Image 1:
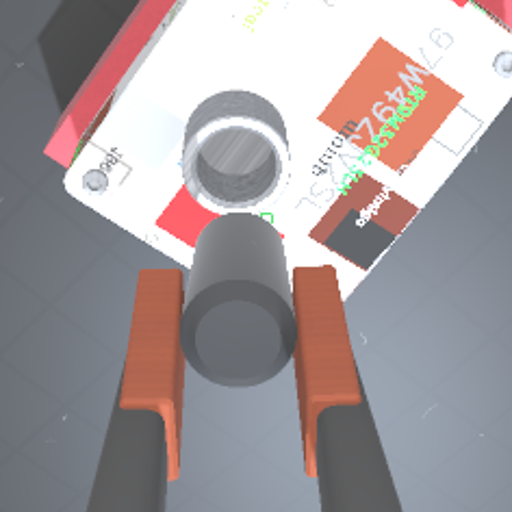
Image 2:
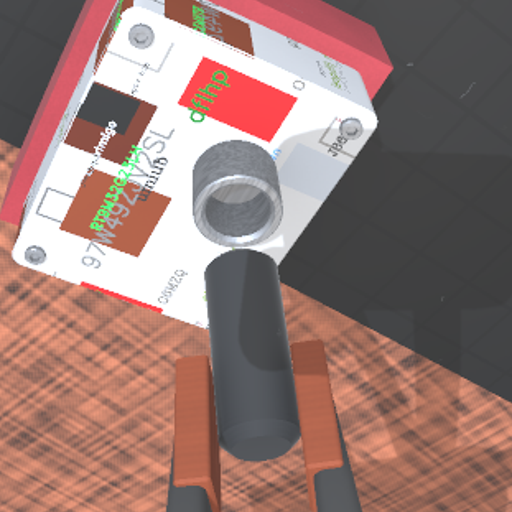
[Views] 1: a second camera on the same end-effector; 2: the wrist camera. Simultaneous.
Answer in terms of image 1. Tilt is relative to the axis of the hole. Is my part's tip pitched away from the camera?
Yes.
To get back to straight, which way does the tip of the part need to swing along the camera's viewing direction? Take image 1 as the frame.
Toward the camera
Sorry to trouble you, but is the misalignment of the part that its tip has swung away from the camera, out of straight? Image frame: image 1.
Yes
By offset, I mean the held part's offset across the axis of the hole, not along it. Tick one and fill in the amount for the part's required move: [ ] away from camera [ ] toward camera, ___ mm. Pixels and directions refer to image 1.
Toward camera, 4.8 mm
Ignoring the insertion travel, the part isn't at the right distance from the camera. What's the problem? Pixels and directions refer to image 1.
It's too far from the camera.
